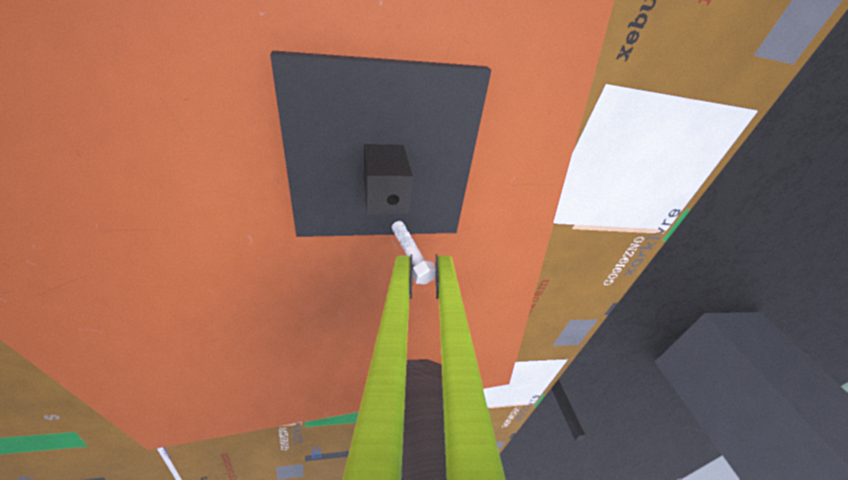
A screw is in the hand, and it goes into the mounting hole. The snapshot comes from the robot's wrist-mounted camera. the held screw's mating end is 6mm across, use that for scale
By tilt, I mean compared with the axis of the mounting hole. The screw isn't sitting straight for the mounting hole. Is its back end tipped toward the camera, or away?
Away

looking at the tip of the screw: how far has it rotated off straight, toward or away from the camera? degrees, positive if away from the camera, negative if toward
-11.5°

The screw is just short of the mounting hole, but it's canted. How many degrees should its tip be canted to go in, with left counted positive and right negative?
-14.8°

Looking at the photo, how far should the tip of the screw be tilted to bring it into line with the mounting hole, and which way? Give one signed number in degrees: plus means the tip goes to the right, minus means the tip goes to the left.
14.8°

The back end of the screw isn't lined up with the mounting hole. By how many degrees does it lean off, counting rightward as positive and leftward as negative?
+14.8°
